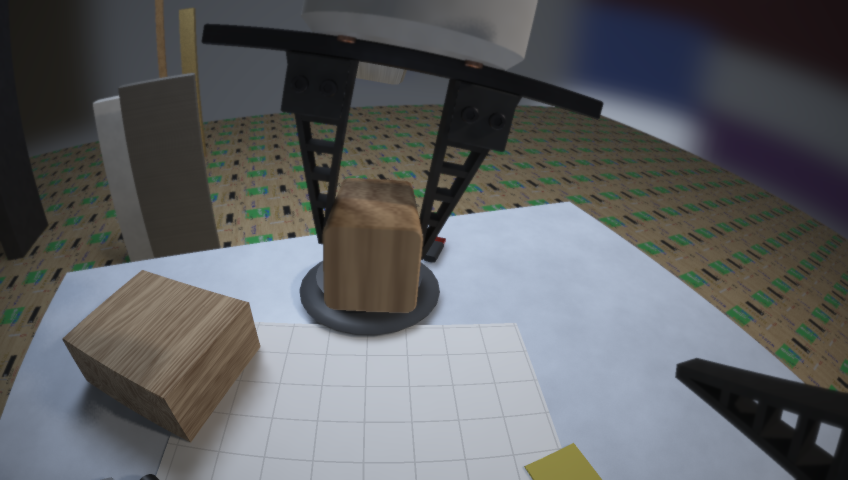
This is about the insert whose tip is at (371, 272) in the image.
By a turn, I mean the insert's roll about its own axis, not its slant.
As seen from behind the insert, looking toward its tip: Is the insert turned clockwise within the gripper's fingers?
Yes
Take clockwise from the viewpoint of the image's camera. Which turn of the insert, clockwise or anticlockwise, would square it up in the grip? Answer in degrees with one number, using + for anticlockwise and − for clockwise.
-7
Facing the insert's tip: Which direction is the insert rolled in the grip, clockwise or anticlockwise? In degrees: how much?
Anticlockwise, 7°
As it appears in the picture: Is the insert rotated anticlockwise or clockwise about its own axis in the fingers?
Anticlockwise
